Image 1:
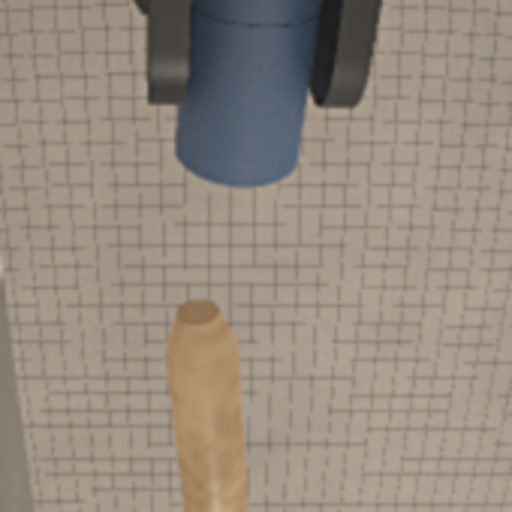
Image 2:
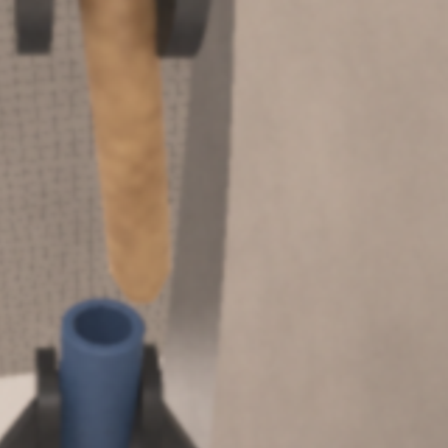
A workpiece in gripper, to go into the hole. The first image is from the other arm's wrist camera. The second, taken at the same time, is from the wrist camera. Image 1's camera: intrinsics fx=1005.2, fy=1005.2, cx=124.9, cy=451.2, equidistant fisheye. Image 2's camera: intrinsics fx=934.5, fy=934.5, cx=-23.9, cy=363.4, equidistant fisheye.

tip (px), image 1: x=197, y=311
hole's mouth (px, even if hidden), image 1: x=235, y=155
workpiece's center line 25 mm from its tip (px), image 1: x=214, y=491
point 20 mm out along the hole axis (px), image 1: x=217, y=315
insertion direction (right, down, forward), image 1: [0.02, -0.65, -0.76]
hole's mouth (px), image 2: x=103, y=323
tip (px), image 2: x=142, y=291
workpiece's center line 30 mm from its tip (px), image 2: x=125, y=82
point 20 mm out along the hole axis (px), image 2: x=112, y=202
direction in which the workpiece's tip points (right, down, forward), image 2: [0.18, 0.64, 0.75]
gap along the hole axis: 12.5 mm
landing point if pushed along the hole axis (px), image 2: x=133, y=365
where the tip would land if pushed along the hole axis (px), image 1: x=208, y=204
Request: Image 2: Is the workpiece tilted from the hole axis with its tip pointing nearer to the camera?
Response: no
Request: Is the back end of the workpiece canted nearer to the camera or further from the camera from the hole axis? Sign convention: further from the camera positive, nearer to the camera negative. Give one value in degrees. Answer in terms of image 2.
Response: -6.1
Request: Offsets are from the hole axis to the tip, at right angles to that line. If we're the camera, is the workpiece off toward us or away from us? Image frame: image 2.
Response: toward us
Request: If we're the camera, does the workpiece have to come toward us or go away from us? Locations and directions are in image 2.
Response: away from us
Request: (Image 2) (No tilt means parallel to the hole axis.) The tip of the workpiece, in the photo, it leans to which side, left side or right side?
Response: right
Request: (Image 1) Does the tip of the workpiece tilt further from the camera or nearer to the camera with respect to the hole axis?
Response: further
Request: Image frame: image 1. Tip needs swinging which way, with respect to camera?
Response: Toward the camera.
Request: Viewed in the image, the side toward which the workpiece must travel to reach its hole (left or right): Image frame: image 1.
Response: Right
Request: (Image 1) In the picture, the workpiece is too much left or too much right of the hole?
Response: Too much left
